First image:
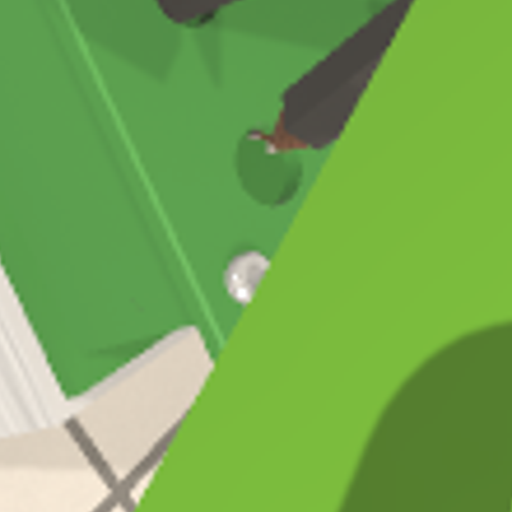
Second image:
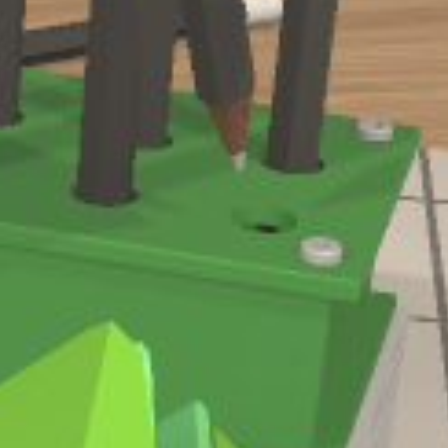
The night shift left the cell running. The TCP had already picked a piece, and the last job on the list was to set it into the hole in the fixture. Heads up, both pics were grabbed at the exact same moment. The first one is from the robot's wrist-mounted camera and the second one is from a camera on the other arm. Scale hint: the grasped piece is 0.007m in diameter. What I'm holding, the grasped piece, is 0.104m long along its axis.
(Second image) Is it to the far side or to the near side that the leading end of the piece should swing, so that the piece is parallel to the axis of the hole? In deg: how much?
Near side, 9 degrees
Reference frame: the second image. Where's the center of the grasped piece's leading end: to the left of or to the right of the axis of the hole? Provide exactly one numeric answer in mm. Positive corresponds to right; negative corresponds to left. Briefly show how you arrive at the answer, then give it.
Leading end at (239, 169), hole at (263, 218)
Gap along the axis ≈ 7.8 mm
Pushed straight in, it lands at (232, 233)
Its miss has a component of 28.3 px left
Scale that way ≈ 8.6 px/mm
Offset = 28.3 / 8.6 = 3.3 mm
Answer: -3.3
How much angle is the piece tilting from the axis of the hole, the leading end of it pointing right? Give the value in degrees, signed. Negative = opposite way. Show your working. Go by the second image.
Leading end at (239, 169)
10 mm back along its center line: (226, 91)
If it were straight, that would be at (249, 85)
The difference has a component of 21.5 px left
At about 8.95 px/mm, that's 21.5 / 8.95 = 2.4 mm
Its back end leans asin(2.4 / 10) = 14° that way, so its leading end points right
Answer: 14
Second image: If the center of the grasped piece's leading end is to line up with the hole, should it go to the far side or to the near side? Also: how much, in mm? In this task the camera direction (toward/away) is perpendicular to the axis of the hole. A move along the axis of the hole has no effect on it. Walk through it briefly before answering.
The second image: leading end at (239, 169), hole at (263, 218)
The first image: leading end at (270, 149), hole at (269, 164)
Let g be the gap along the axis, d the offset away from the second image's camera, and s the offset to the right in the second image
s ≈ -3.3 mm
In the second image it looks 5.2 mm out along the axis: 0.93 g + 0.38 d = 5.2
In the first image it looks 0.5 mm out along the axis: 0.66 g + 0.71 d + 0.25 s = 0.5
Solving: g = 7.8 mm, d = -5.4 mm
Answer: Far side, 5.4 mm
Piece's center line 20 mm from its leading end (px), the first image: (364, 74)
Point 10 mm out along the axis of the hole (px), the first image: (337, 142)
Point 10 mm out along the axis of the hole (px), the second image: (272, 137)
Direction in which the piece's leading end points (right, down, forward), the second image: [0.20, 0.77, 0.60]
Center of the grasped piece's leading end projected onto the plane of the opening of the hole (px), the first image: (217, 166)
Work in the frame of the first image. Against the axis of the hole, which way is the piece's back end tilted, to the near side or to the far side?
Near side
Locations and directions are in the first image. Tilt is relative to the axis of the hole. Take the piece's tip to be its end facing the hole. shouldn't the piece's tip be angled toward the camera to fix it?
yes
